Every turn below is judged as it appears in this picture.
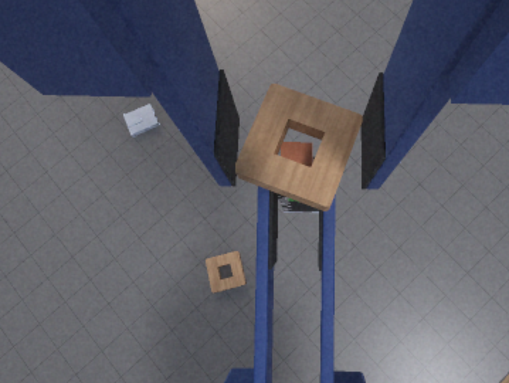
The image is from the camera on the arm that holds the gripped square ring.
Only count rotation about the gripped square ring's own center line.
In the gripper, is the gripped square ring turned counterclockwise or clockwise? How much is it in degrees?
Clockwise, 20°
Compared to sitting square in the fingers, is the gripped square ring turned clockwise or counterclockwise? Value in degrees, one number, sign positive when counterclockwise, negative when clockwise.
-20
